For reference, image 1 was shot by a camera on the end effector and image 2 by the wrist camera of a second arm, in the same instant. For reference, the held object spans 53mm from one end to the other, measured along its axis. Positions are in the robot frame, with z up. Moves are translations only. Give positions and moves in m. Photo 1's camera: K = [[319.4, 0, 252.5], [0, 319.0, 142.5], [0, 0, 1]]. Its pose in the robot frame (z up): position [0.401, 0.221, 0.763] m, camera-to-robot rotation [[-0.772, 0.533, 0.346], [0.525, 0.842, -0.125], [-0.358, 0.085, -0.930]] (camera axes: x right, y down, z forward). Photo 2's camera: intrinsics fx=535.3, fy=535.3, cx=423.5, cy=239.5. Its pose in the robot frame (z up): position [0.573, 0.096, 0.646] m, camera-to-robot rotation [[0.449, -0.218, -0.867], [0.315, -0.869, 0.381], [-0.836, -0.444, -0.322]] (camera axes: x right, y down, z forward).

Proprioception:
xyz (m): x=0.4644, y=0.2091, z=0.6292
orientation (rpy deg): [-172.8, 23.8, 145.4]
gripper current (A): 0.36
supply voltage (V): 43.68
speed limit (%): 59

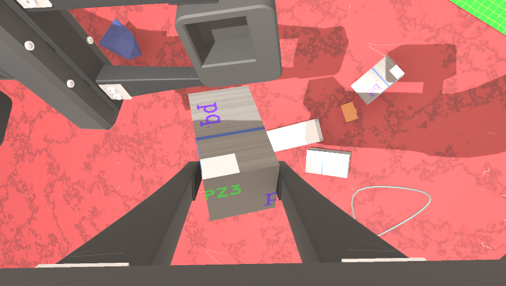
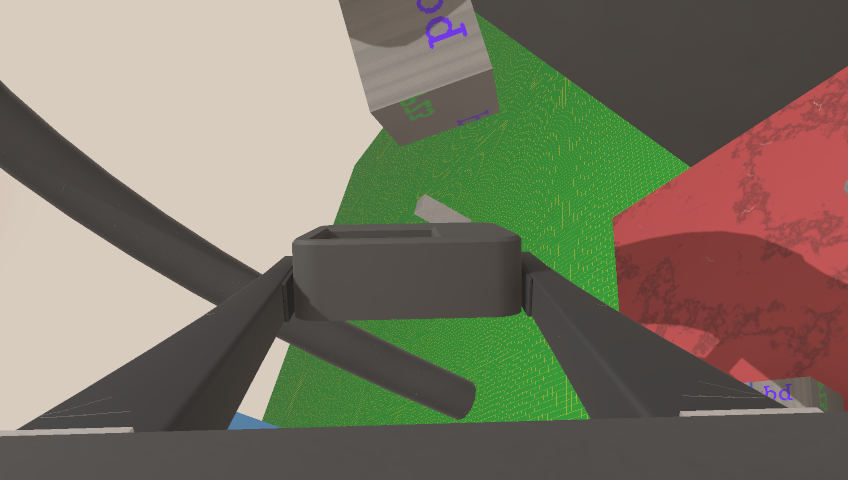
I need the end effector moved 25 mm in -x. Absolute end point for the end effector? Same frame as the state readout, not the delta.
x=0.4394, y=0.2091, z=0.6292

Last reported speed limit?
59%
